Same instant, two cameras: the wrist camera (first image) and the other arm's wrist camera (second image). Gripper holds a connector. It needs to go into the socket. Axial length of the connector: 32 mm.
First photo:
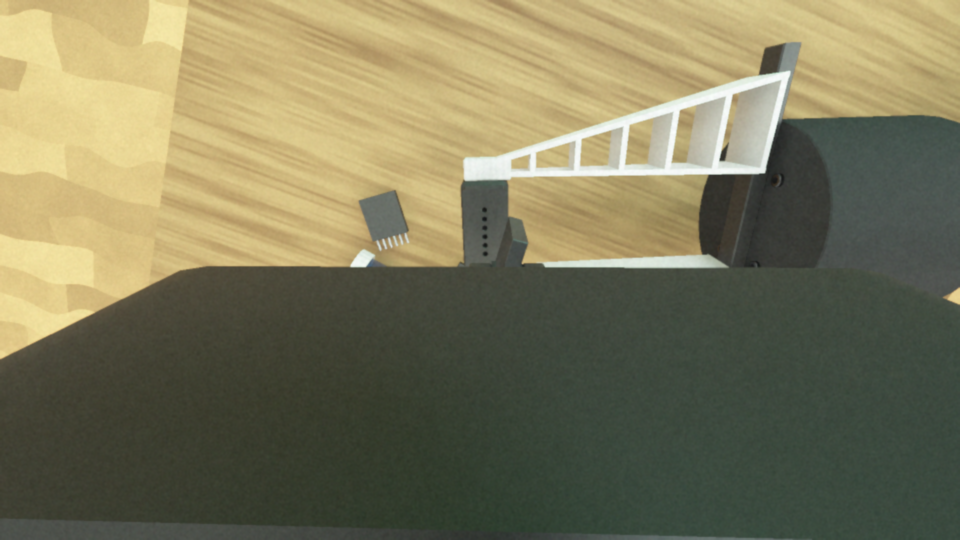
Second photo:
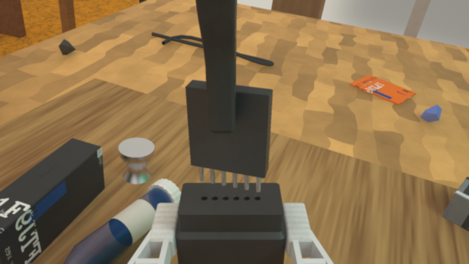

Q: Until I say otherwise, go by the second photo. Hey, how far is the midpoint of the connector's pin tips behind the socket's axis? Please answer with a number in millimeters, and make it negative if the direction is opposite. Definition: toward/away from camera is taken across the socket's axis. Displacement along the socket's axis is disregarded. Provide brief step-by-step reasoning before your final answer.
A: The second photo: tip at (229, 185), socket at (230, 197)
The first photo: tip at (505, 242), socket at (484, 232)
Let g be the gap along the axis, d the offset away from the second photo's camera, and s the offset to the right in the second photo
s ≈ -0.4 mm
In the second photo it looks 3.7 mm out along the axis: 0.76 g + 0.65 d = 3.7
In the first photo it looks 7.6 mm across the axis (right is positive): -1.0 d - 0.1 s = 7.6
Solving: g = 11.3 mm, d = -7.6 mm
=> -7.6
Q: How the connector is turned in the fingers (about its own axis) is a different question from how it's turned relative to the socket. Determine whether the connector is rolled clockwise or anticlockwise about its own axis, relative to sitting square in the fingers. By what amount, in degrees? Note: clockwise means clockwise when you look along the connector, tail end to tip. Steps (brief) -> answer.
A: Across its tip, its midline runs from (200, 179) to (259, 191)
Square in the fingers, that would run from (198, 184) to (260, 185)
So it's rolled about 16° clockwise
=> clockwise, 16°
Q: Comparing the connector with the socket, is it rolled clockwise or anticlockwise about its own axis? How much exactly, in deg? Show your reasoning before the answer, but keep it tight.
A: Across its tip, its midline runs from (200, 179) to (259, 191)
Matched to the socket, that would run from (198, 185) to (260, 185)
So it's rolled about 17° clockwise
=> clockwise, 17°
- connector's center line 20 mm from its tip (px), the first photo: (507, 262)
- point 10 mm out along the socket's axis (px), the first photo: (484, 240)
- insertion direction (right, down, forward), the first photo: [0.03, -0.38, 0.93]
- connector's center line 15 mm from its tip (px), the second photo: (229, 142)
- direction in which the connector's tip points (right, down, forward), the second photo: [0.00, 0.86, 0.51]
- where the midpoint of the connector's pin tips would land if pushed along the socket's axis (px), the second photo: (229, 213)
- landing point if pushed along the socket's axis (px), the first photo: (504, 233)
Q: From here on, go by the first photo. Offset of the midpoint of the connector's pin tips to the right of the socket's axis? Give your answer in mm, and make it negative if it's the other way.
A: +7.6
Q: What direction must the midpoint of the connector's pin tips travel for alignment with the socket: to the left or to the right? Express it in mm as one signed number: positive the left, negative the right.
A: +7.6
